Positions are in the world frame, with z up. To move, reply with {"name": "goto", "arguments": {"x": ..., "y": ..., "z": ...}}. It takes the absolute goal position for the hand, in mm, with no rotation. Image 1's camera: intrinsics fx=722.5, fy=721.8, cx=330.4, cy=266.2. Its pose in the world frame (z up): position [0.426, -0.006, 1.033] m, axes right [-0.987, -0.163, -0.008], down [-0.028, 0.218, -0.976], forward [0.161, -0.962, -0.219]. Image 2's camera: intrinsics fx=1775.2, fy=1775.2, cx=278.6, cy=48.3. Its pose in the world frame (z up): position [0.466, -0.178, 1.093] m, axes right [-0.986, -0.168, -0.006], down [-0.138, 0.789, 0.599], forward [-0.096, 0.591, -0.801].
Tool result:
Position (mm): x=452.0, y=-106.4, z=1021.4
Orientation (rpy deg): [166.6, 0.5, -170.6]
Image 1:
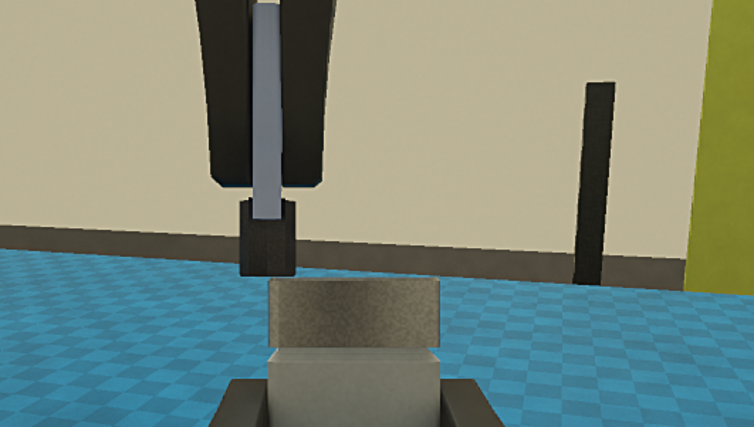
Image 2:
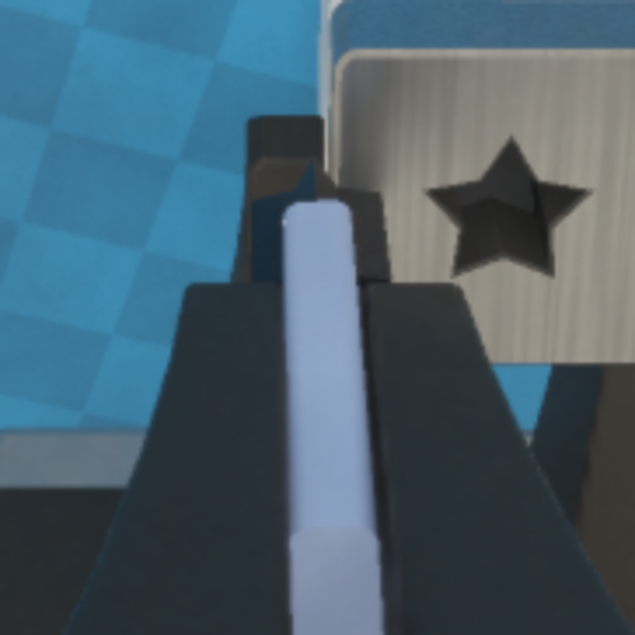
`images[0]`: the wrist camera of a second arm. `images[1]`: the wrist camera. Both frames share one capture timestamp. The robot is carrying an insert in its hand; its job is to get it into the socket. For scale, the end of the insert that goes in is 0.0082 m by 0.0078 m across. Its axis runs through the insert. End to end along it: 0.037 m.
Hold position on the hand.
{"name": "goto", "arguments": {"x": 452.0, "y": -106.4, "z": 1021.4}}

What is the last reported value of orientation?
[166.6, 0.5, -170.6]
